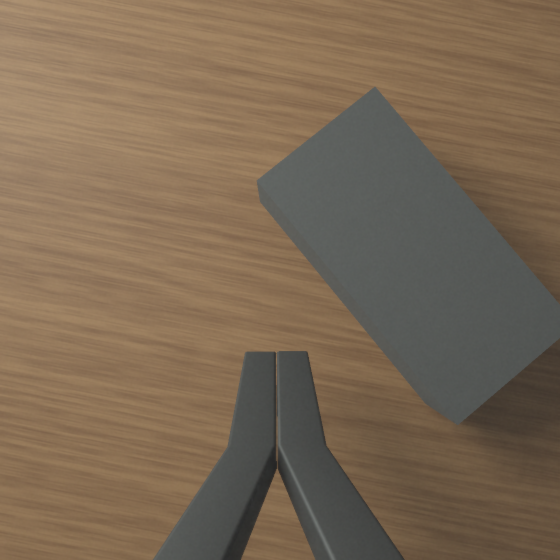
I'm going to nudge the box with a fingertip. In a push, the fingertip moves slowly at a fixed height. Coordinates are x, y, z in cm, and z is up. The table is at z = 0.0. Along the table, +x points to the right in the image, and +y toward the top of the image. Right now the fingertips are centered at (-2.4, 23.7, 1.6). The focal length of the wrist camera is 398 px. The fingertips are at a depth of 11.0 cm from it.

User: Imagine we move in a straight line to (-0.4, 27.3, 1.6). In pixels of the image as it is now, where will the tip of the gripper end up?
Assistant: (348, 233)

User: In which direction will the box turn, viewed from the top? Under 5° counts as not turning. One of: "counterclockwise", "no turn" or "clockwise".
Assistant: clockwise
